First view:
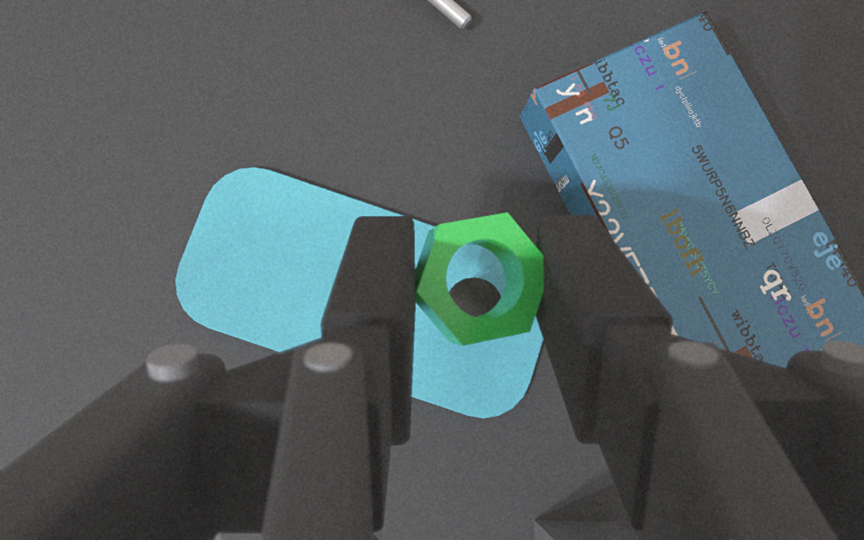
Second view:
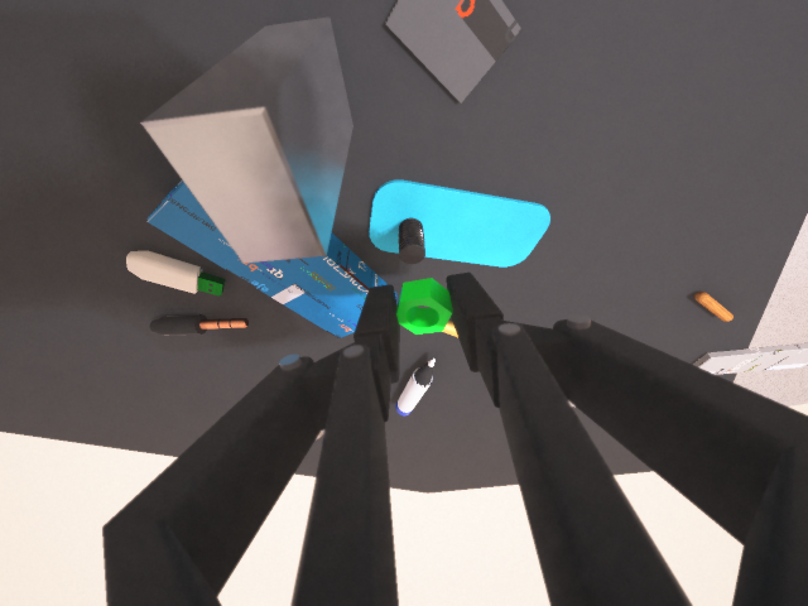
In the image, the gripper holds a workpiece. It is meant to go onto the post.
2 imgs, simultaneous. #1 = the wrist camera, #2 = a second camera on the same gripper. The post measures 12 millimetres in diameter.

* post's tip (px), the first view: (474, 305)
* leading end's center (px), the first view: (469, 280)
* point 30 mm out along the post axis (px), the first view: (498, 287)
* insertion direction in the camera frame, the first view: [-0.07, 0.15, 0.99]
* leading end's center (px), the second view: (424, 297)
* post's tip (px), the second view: (412, 255)
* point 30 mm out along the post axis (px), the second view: (415, 310)
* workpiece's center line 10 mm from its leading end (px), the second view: (422, 316)
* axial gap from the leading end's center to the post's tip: 22.6 mm
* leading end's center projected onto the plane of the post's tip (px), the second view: (421, 257)
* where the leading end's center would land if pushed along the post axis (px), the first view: (456, 295)
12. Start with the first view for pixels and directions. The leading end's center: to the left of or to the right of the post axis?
left
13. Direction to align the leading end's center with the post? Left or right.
right
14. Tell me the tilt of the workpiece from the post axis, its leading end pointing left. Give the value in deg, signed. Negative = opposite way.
7.0
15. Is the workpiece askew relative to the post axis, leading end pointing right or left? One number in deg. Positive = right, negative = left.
-7.0
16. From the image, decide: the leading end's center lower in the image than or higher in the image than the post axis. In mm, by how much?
higher, 2.0 mm
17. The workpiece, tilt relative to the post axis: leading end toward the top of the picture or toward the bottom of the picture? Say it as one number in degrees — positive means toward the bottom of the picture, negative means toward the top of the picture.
-5.7
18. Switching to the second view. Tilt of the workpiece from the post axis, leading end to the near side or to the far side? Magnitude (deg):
far side, 5.4°
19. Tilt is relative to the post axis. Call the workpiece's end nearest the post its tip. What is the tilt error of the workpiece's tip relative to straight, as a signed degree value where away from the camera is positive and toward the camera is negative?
+5.4°
